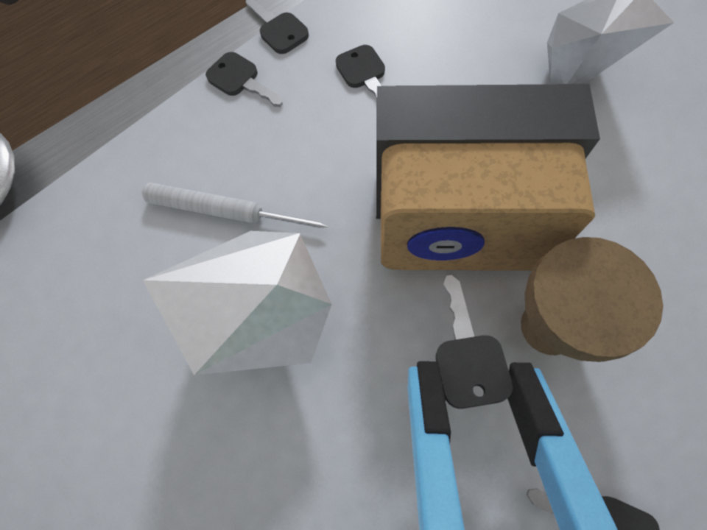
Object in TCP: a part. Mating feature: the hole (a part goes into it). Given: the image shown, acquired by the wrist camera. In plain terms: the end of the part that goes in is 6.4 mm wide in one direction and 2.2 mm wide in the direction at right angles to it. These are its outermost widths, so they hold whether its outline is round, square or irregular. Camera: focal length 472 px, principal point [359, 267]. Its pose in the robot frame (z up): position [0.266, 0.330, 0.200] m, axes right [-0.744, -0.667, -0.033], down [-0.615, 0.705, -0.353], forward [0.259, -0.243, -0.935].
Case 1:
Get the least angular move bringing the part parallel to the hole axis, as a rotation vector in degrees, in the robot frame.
[-3, -3, -10]
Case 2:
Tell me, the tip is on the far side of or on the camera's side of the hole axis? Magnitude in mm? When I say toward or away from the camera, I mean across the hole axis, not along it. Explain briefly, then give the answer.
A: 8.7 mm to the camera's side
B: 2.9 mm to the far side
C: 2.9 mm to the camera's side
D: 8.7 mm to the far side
Tip at [448, 276], hole at [445, 246]
Gap along the axis ≈ 13.1 mm
Pushed straight in, it lands at [446, 243]
Its miss has a component of 3.0 px towards the camera
Scale that way ≈ 1.04 px/mm
Offset = 3.0 / 1.04 = 2.9 mm
So: C
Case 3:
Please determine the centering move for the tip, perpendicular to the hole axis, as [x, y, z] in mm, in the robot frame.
[0.1, 0.1, -3.0]
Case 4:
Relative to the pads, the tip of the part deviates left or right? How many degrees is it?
Left, 10 degrees
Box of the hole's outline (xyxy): [436, 245, 454, 248]
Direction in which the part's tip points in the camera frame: [-0.15, -0.89, 0.43]
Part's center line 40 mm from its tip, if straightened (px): [454, 388]
